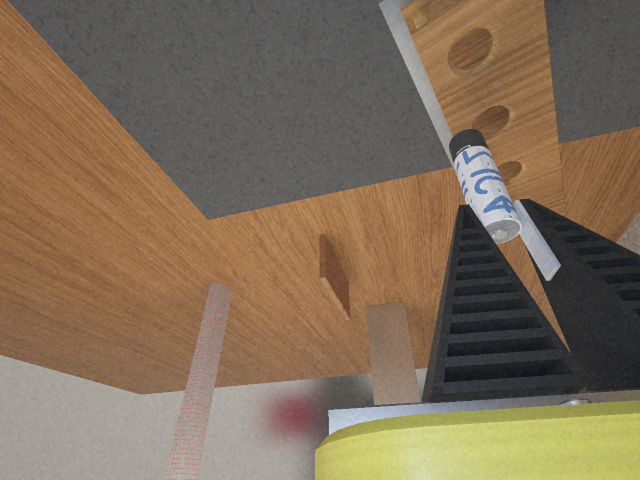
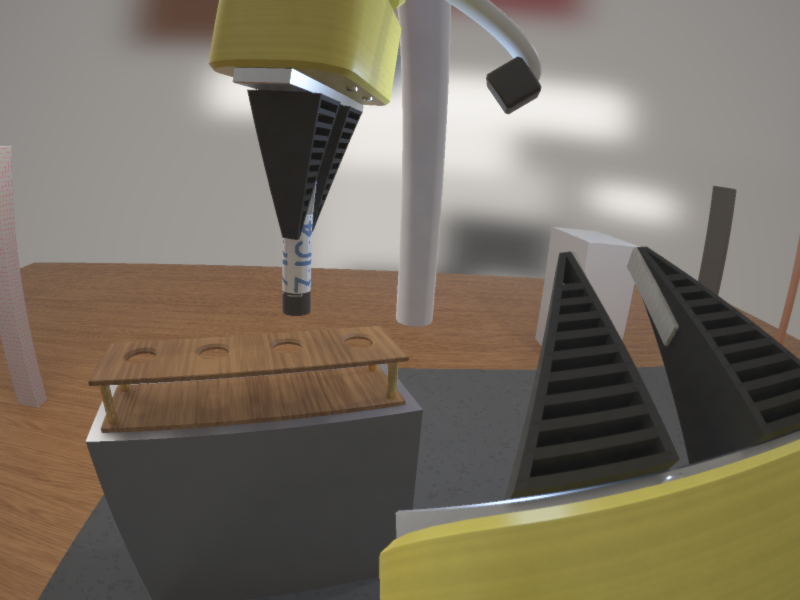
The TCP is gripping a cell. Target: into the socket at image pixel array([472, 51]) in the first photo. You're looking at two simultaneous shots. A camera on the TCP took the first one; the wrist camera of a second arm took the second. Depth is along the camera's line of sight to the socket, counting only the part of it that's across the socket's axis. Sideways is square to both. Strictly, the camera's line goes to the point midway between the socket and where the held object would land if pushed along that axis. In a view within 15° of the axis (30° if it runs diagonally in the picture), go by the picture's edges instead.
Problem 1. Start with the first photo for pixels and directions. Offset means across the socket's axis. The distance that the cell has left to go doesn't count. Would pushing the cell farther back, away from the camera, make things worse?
Yes
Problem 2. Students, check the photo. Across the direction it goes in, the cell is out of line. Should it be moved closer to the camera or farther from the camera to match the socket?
Closer
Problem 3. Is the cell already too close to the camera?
No
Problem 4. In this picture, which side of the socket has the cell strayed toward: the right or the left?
It has strayed toward the left.
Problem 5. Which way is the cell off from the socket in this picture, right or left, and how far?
Left, 16.7 mm
